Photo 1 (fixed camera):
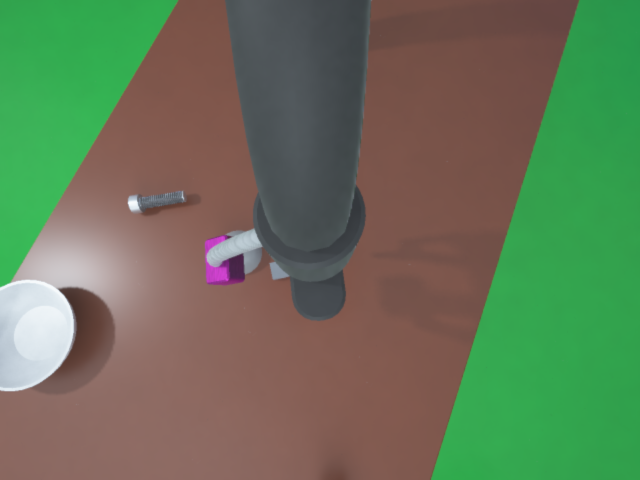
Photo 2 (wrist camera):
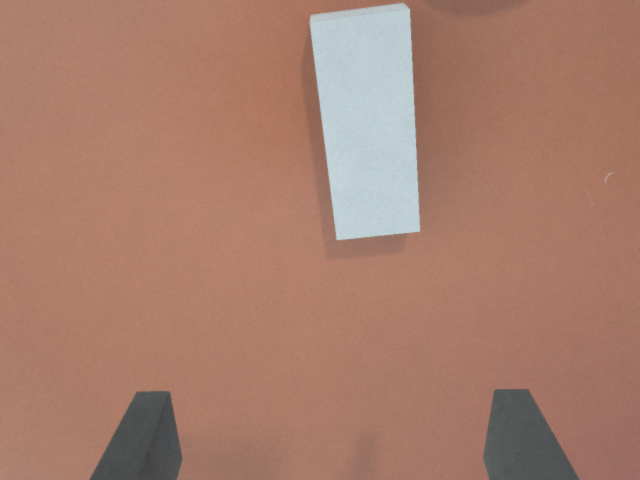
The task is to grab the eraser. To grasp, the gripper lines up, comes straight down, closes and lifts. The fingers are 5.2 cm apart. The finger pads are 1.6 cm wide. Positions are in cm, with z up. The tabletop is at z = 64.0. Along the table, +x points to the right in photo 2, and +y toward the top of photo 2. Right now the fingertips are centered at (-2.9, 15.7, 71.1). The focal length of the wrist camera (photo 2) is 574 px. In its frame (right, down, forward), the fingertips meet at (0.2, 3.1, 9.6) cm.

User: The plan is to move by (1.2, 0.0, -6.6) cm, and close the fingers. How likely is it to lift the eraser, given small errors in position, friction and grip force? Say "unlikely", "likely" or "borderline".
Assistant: borderline
